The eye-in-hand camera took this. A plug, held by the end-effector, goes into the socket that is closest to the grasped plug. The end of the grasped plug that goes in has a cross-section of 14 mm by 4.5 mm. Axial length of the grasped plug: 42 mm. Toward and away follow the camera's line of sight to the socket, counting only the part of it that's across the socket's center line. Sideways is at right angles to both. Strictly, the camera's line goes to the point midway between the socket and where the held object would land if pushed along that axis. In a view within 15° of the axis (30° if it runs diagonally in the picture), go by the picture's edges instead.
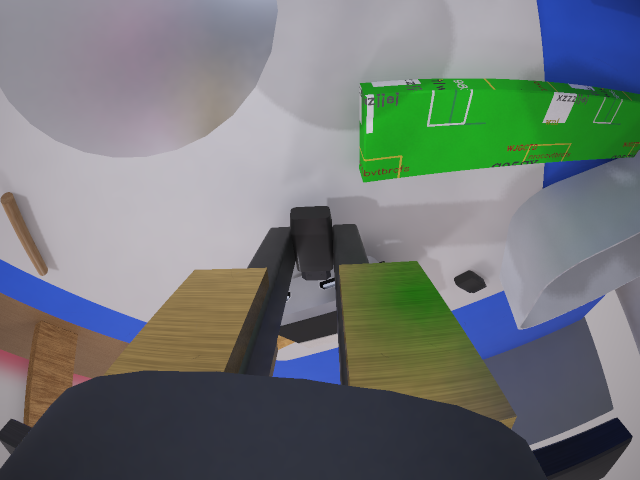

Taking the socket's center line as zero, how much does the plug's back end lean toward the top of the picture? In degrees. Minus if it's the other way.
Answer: 25

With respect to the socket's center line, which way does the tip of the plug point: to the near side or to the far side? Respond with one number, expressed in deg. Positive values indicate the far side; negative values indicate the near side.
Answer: 5

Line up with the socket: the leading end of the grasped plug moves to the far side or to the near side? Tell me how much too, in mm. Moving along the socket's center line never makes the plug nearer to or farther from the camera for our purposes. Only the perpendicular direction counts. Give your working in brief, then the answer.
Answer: Tip at (316, 276), socket at (332, 282)
Gap along the axis ≈ 11.5 mm
Pushed straight in, it lands at (326, 285)
Its miss has a component of 3.1 px to the far side
Scale that way ≈ 1.65 px/mm
Offset = 3.1 / 1.65 = 1.9 mm
So: 1.9 mm to the near side

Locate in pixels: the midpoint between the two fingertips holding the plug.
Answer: (313, 243)

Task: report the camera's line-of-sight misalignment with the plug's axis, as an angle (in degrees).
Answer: 37

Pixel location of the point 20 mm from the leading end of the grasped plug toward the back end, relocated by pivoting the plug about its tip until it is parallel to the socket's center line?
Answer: (297, 260)
